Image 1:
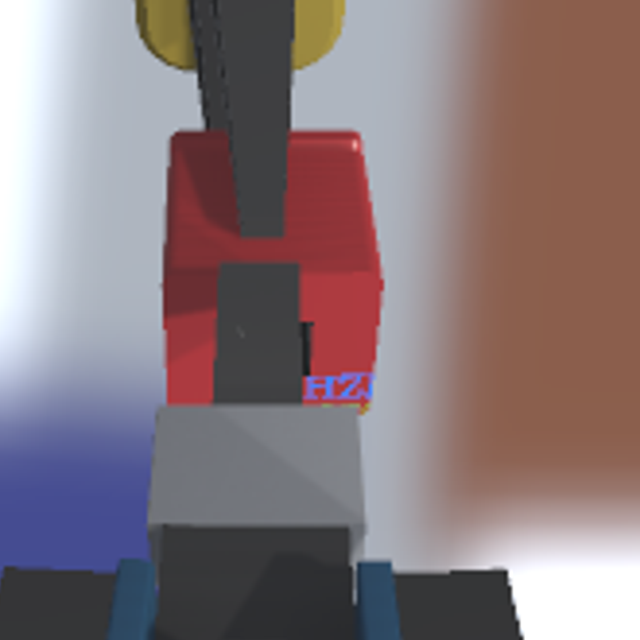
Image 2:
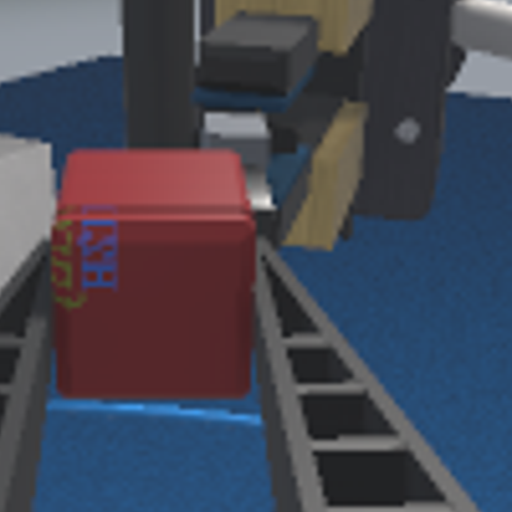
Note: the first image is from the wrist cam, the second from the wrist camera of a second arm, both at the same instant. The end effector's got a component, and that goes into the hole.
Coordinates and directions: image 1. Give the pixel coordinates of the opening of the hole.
(271, 350)

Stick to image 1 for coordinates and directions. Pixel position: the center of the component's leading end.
(259, 289)

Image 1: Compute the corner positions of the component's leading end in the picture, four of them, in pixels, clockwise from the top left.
(219, 260), (299, 260), (298, 317), (221, 317)

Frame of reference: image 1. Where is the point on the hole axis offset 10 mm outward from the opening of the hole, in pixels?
(274, 428)

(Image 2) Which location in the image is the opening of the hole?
(153, 232)

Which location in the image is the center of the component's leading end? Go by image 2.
(243, 233)

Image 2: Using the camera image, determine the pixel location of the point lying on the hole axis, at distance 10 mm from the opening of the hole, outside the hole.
(153, 203)

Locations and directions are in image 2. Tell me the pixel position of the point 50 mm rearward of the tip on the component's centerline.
(224, 129)

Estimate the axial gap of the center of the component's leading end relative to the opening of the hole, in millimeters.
3.0 mm

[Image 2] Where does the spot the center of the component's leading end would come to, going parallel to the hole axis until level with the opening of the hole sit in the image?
(245, 242)

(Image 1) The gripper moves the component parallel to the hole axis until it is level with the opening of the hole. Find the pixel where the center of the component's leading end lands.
(258, 267)

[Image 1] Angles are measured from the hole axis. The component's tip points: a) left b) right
b

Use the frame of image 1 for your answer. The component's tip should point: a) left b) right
a

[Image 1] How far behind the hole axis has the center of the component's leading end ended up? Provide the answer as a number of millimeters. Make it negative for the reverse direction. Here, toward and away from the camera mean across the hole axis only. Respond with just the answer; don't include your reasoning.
-11.2
